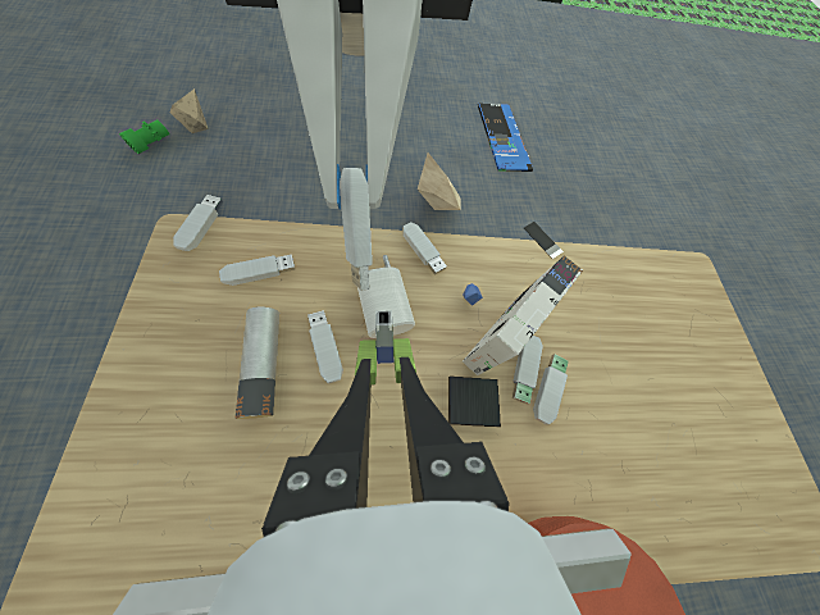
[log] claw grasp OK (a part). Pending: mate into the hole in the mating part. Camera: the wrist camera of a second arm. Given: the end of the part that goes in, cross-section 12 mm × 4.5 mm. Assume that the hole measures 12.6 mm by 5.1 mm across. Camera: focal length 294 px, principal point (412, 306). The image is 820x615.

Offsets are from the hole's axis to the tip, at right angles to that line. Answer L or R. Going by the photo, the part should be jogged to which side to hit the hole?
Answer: R
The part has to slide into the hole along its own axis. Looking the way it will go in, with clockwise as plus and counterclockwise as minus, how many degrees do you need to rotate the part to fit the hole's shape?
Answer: +24°
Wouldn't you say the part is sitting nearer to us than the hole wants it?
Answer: Yes
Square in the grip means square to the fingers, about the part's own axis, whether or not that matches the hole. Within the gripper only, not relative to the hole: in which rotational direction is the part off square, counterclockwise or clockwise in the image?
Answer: Counterclockwise
